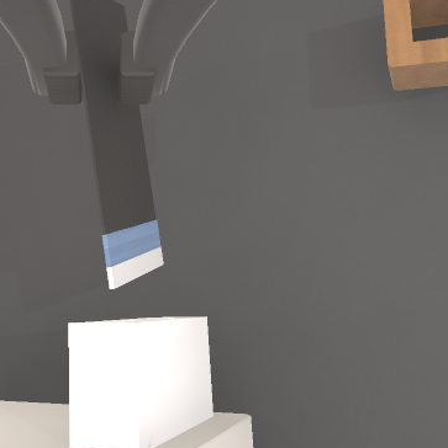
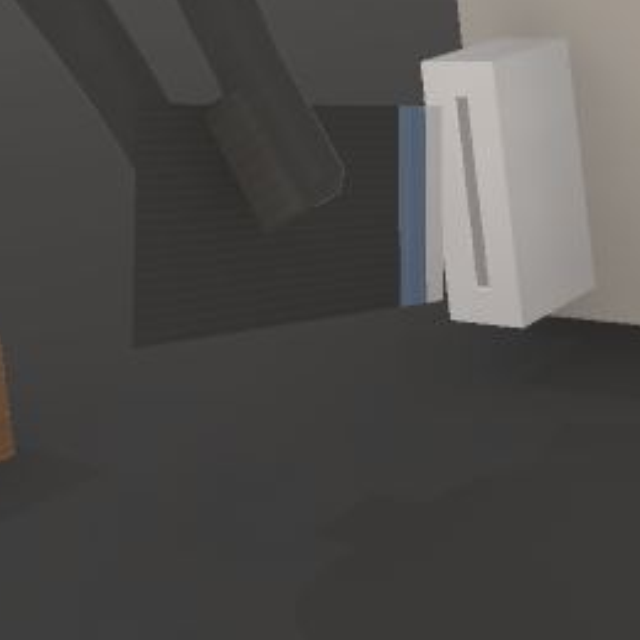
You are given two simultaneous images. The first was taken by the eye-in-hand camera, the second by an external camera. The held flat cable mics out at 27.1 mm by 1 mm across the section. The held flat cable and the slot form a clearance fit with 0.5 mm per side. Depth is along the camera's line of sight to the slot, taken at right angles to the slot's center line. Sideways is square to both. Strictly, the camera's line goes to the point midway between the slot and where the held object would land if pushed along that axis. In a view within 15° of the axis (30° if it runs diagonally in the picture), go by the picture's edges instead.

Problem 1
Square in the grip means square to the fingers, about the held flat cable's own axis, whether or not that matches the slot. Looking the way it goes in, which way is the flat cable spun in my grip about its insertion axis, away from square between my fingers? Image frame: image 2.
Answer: Clockwise
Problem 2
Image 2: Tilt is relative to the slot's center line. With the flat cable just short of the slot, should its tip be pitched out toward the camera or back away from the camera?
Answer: Out toward the camera
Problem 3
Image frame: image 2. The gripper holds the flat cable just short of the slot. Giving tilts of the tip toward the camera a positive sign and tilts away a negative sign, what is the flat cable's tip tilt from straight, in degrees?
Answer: -6°
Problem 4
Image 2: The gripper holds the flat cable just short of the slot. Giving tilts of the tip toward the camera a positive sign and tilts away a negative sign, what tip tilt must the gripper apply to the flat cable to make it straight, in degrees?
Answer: +6°
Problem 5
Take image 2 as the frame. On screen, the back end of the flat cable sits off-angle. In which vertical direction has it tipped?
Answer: Up
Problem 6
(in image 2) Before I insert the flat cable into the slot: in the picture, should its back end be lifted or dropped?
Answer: Dropped
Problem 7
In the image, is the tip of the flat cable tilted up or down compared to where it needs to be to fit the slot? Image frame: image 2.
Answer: down
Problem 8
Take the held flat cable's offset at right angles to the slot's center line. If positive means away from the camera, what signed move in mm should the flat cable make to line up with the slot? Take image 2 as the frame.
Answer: +0.9 mm
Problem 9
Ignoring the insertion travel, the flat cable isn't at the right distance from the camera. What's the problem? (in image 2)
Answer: It's too close to the camera.
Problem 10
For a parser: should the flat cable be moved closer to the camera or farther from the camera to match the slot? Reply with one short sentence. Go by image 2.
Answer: It should be moved farther from the camera.
